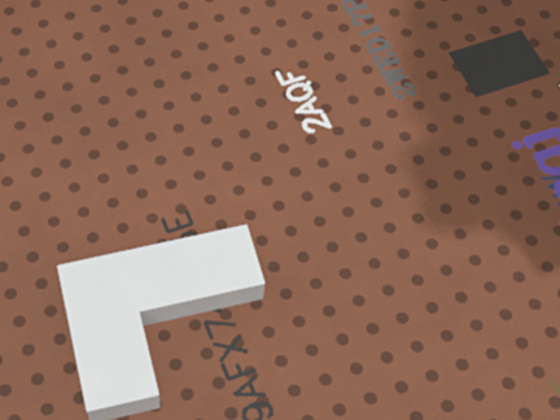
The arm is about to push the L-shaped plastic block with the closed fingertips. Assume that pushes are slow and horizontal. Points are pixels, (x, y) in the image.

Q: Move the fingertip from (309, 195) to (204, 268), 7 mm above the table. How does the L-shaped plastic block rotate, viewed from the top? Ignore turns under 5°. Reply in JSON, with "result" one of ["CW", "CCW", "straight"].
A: {"result": "straight"}
